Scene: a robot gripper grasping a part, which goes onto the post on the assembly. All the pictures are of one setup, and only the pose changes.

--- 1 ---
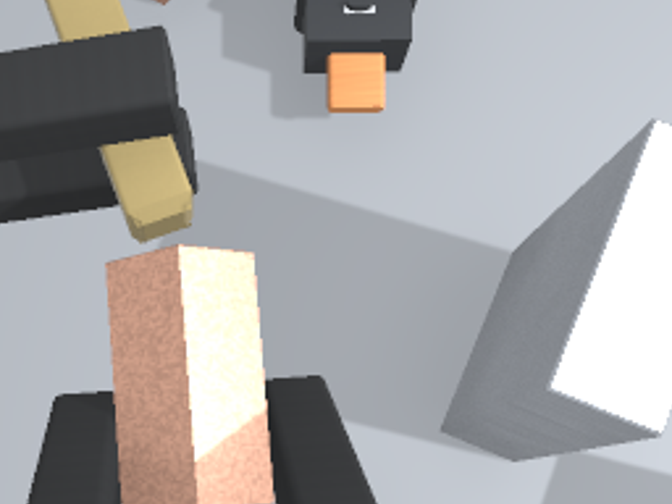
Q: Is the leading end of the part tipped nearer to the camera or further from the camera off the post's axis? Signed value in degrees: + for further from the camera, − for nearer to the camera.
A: -2
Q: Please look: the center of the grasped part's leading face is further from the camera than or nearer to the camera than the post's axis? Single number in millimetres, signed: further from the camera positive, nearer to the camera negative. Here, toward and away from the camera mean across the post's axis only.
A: 2.2

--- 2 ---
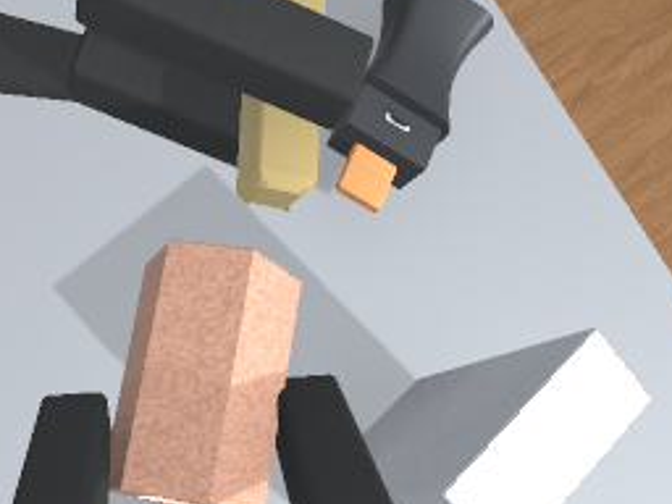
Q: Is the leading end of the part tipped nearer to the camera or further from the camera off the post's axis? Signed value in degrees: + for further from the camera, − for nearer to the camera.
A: 2
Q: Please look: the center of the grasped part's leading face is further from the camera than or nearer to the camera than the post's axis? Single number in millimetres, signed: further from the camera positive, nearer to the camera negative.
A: -3.2

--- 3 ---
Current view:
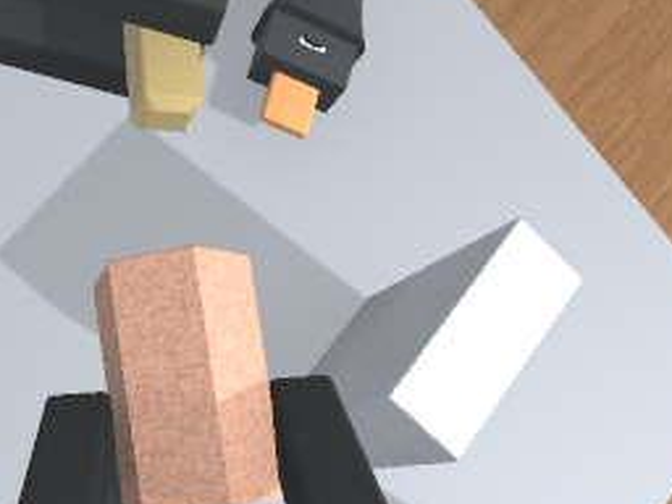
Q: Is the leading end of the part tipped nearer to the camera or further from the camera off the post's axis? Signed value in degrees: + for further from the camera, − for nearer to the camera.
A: -1
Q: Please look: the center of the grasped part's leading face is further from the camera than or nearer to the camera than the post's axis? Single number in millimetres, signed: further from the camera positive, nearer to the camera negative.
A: -8.0

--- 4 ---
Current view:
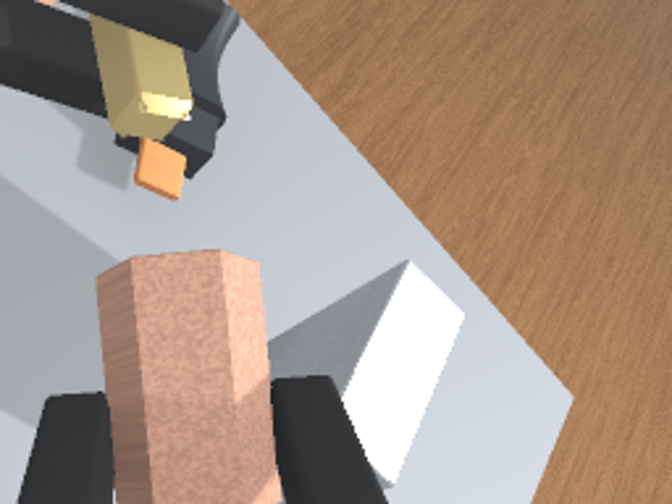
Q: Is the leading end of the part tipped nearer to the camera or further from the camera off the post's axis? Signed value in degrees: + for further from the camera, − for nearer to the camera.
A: -9
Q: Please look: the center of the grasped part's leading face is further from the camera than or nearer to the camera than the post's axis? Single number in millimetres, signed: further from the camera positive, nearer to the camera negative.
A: -2.3

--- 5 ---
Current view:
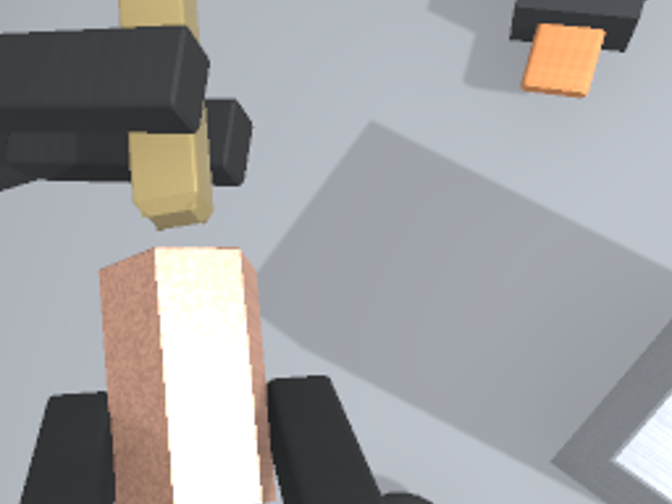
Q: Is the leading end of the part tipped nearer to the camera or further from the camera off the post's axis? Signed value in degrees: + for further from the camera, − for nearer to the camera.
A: 0
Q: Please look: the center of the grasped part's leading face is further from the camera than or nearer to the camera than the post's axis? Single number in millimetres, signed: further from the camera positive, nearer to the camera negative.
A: 0.1
